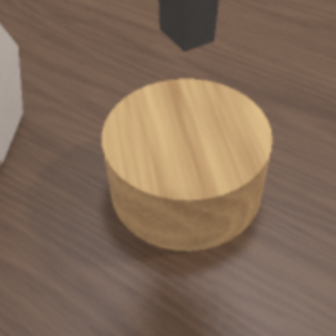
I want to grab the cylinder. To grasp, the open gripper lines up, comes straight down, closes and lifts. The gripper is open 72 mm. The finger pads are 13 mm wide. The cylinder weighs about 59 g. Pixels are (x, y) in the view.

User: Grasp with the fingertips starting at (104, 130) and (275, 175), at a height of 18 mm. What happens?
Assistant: It's held firmly, and lifts cleanly.
